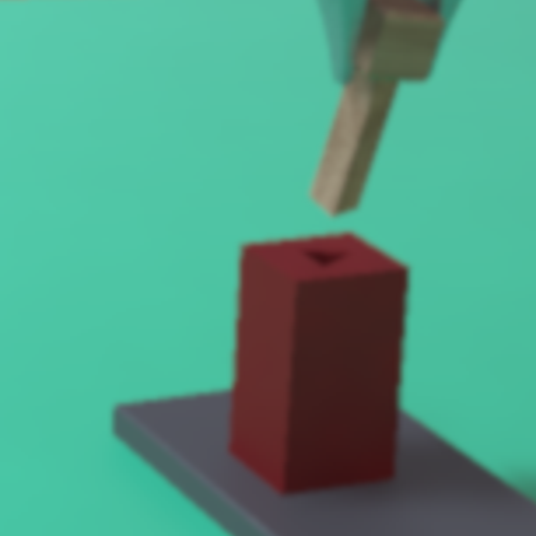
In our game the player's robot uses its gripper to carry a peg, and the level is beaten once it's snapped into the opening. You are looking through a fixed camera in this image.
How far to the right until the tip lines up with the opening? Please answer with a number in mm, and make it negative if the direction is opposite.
-1.1
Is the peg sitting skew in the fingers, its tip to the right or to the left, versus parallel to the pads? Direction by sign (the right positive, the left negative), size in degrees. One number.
-10
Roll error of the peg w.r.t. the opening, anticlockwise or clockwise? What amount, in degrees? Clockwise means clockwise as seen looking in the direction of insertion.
Can't tell exactly from this view: probably between 21° clockwise and 12° anticlockwise. A closer look or another angle would help.
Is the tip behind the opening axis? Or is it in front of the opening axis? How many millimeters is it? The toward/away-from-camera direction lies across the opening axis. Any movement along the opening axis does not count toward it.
Unclear from this view: somewhere between 5.0 mm in front and 5.0 mm behind. I'd look again from closer, or from another side.
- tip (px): (332, 208)
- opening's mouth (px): (324, 255)
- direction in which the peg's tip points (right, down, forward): [-0.24, 0.89, 0.38]
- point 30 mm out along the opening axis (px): (333, 120)
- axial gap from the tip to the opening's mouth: 10.3 mm
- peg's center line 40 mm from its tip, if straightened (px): (345, 25)
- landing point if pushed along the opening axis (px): (329, 254)
